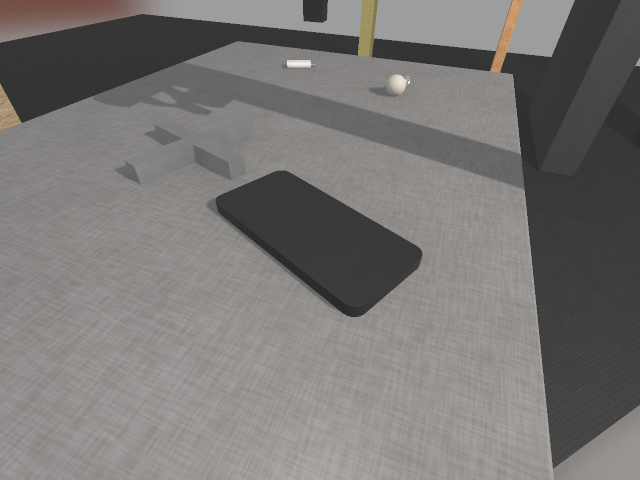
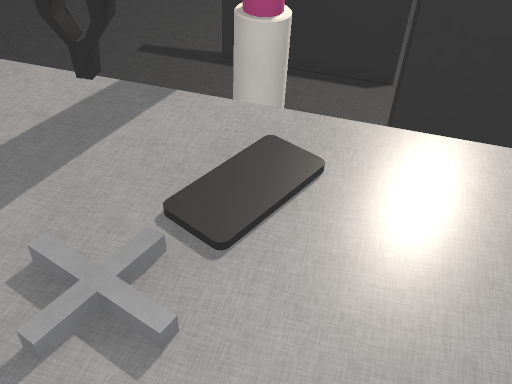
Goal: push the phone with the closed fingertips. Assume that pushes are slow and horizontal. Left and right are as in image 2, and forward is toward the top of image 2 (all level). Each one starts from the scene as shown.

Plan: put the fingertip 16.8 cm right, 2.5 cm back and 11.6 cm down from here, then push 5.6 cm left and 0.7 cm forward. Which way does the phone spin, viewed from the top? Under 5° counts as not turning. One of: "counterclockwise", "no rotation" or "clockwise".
clockwise

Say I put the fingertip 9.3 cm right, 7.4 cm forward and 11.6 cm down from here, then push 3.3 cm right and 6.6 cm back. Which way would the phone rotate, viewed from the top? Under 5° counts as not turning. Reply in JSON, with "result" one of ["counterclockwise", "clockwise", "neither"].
{"result": "neither"}

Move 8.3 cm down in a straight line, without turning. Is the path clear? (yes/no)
yes

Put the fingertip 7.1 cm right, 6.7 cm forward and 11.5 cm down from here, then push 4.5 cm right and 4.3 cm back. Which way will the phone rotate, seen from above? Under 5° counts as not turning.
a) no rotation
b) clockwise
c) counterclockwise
a

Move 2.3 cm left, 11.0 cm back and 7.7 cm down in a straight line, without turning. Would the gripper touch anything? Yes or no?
No
